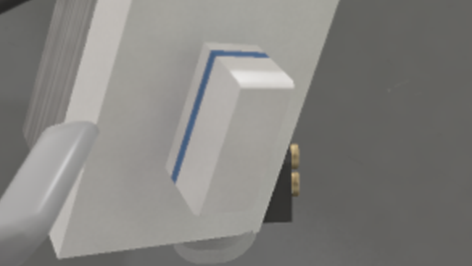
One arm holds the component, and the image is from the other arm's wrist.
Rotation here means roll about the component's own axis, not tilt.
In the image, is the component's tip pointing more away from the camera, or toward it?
toward
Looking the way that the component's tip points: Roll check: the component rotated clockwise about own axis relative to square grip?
no
